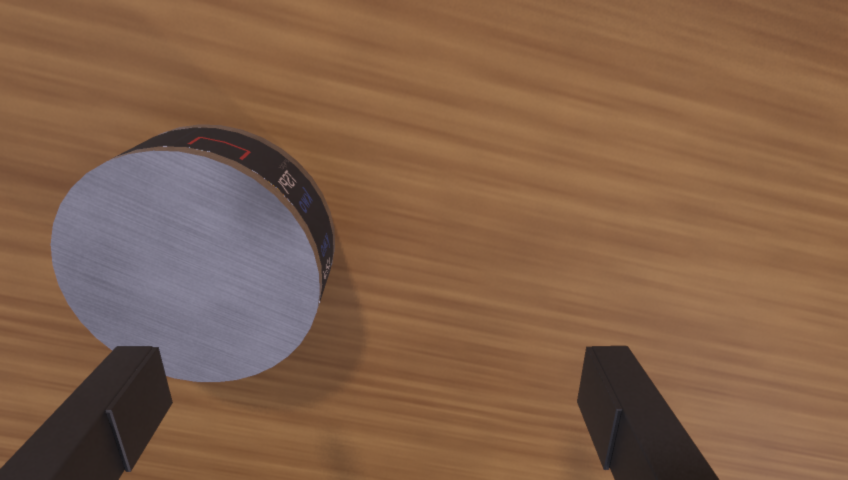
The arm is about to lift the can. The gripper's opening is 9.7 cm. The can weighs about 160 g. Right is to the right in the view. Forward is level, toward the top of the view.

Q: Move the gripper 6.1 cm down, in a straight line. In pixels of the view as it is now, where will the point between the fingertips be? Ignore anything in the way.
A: [388, 257]

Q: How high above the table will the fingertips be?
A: 2.5 cm

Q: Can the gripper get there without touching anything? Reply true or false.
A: false

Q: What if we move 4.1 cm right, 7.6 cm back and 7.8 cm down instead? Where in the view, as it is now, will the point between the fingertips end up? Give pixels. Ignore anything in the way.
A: [489, 395]

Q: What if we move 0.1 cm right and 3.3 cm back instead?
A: [385, 474]

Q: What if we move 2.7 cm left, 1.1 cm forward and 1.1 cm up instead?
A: [238, 370]

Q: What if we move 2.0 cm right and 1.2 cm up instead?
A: [464, 410]

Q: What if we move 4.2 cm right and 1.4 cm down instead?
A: [541, 337]

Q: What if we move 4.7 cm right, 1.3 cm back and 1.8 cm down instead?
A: [552, 369]

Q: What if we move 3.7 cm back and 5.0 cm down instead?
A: [389, 363]
